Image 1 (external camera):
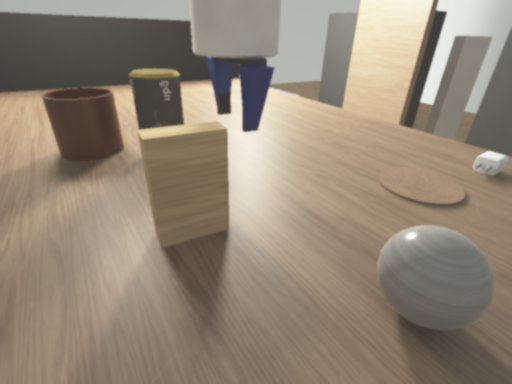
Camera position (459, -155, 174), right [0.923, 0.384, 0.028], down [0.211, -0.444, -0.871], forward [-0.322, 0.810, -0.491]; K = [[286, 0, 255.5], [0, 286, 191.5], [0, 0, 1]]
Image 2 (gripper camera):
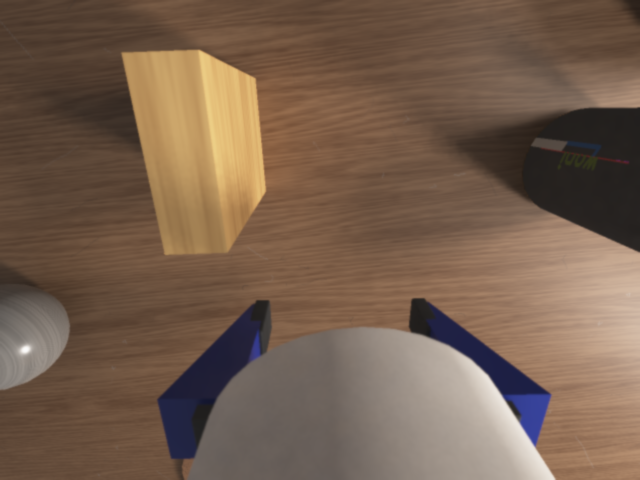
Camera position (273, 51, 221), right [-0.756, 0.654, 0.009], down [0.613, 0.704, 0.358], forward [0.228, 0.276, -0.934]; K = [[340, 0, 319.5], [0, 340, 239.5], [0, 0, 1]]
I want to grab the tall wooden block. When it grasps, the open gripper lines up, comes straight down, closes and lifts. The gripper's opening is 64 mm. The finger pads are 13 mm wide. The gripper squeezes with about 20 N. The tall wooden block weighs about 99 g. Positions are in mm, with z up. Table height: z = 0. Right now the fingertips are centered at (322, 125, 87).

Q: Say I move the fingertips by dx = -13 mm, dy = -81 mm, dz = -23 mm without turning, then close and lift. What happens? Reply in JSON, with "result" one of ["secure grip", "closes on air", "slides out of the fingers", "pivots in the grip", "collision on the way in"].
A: {"result": "secure grip"}
